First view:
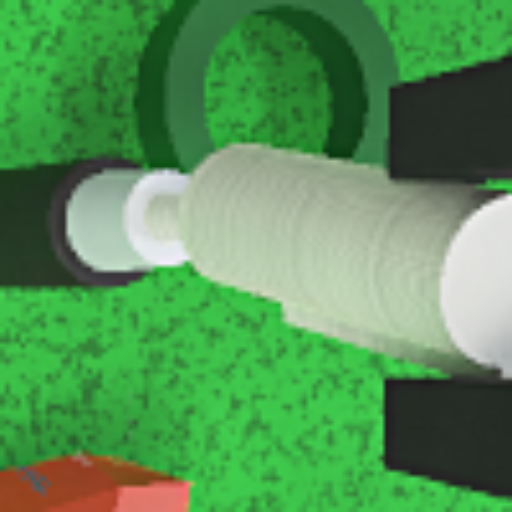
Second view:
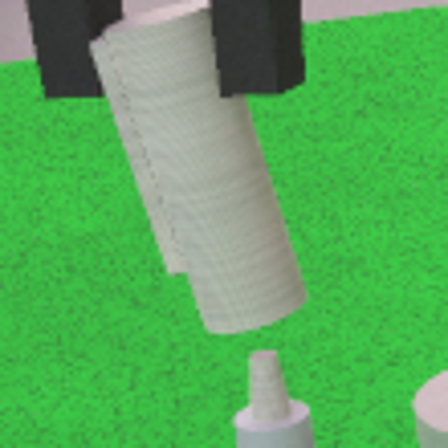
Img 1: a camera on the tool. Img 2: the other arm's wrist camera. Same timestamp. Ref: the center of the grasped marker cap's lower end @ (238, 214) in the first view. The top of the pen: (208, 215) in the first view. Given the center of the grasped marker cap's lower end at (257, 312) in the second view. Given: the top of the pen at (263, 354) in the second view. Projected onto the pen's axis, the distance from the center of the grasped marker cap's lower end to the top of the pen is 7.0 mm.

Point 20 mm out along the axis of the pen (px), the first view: (299, 209)
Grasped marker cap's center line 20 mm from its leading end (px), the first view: (341, 239)
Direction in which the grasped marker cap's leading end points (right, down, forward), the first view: [-0.41, -0.17, 0.89]
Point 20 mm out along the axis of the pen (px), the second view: (246, 231)
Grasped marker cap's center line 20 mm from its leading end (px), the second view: (217, 190)
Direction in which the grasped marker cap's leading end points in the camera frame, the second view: [0.24, 0.92, 0.32]
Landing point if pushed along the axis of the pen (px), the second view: (262, 354)
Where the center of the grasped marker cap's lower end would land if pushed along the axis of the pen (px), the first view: (208, 216)

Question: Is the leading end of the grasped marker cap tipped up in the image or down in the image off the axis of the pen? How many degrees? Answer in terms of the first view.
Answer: 9.6 degrees up

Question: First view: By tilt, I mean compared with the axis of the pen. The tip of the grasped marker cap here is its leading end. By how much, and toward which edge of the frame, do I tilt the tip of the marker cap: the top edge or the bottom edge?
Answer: 9.6° toward the bottom edge

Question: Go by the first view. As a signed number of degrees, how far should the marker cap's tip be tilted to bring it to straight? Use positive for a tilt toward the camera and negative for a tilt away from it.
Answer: -2.1°
